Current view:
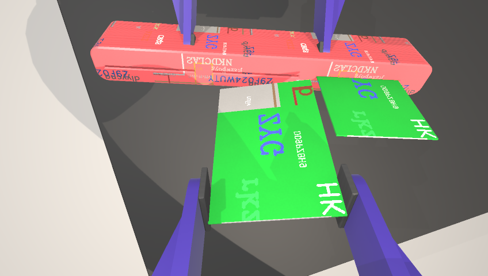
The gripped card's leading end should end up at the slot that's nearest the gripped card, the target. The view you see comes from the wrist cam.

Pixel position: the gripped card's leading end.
x=264, y=84
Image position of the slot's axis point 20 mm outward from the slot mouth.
x=257, y=93
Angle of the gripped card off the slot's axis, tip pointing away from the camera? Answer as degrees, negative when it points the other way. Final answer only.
-1.4
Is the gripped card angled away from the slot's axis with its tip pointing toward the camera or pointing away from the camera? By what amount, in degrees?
toward, 1.4 degrees
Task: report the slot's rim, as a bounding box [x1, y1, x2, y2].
[214, 71, 297, 77]
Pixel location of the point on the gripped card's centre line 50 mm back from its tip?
x=270, y=149
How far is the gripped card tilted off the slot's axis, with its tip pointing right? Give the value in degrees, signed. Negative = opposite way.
0.8
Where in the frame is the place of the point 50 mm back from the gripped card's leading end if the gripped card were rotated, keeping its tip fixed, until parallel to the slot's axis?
x=271, y=147
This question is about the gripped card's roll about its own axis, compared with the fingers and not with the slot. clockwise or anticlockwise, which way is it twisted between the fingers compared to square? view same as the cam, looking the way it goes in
anticlockwise
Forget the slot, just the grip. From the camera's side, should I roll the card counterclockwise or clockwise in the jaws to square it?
clockwise
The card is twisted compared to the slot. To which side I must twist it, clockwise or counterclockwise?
Clockwise
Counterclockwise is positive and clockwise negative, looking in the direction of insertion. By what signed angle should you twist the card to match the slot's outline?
-11.4°
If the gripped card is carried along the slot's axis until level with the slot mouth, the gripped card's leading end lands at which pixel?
x=263, y=73
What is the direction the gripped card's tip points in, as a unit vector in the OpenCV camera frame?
[0.00, -0.74, 0.67]
